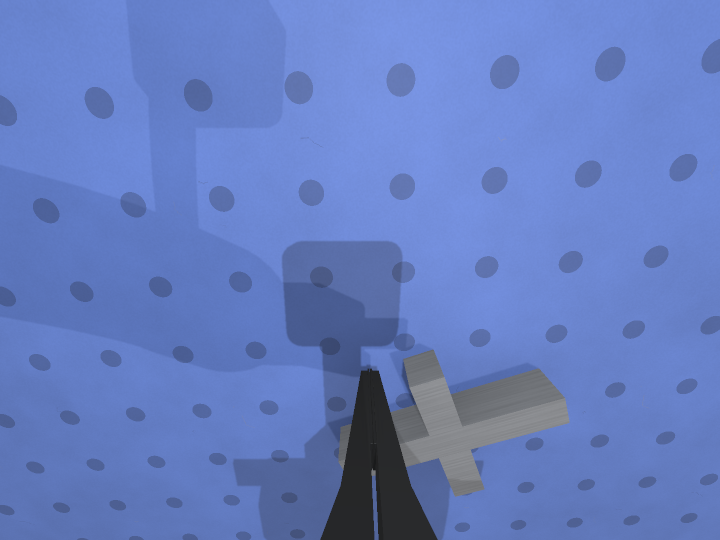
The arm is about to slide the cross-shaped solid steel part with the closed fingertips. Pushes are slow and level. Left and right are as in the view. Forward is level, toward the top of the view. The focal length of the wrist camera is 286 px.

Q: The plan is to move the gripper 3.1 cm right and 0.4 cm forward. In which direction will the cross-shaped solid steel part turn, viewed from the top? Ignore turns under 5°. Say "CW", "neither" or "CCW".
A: CW

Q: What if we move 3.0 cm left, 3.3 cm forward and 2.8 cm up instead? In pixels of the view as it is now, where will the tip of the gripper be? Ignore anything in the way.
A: (282, 360)

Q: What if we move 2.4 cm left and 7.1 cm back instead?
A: (323, 484)

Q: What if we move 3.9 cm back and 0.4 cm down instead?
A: (368, 434)

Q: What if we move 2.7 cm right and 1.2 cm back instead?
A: (425, 400)
